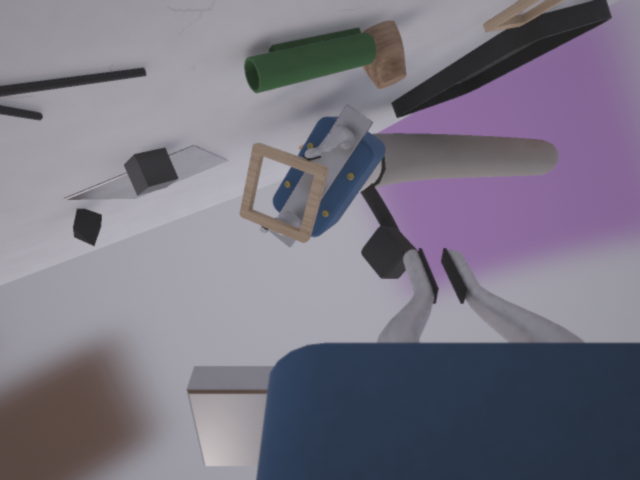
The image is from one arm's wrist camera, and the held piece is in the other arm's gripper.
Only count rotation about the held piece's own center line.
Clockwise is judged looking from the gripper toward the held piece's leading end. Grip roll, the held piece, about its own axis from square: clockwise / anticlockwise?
clockwise
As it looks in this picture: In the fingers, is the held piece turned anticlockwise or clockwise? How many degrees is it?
17° anticlockwise
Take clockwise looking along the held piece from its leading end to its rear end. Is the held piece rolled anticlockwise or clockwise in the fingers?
anticlockwise
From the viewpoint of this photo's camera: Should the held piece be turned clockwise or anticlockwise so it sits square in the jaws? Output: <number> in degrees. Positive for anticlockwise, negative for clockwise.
-17
